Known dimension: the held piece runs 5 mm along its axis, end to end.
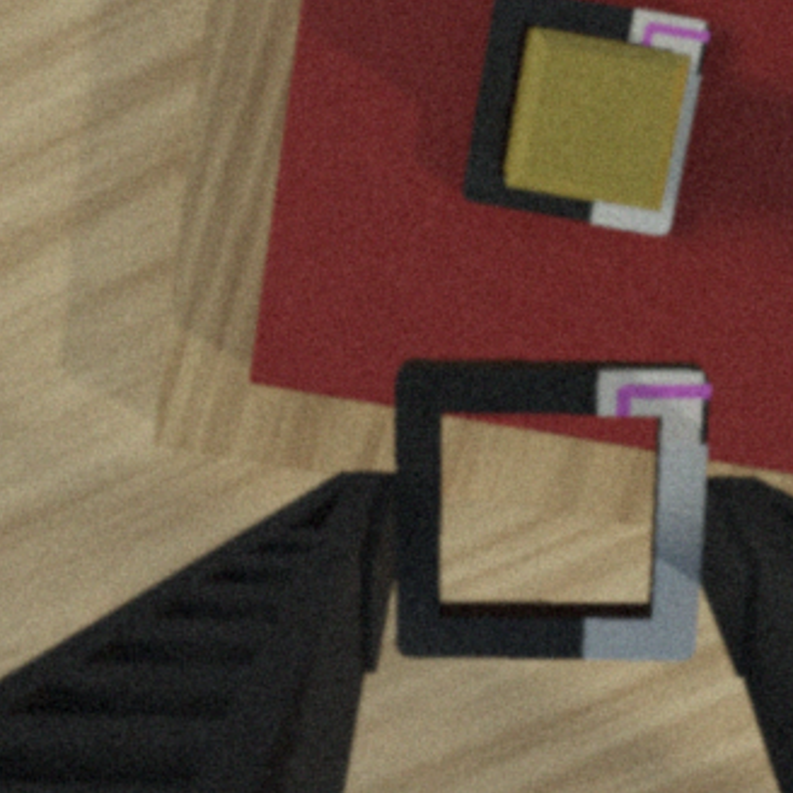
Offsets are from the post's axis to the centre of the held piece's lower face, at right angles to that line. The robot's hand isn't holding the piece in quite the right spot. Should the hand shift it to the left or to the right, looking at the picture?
It should shift it to the right.
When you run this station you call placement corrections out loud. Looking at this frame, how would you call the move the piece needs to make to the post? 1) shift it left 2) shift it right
2
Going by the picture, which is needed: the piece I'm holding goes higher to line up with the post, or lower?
higher
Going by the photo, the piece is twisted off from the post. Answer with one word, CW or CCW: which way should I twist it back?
CW
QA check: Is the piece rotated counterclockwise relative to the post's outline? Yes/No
Yes
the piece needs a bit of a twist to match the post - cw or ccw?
cw
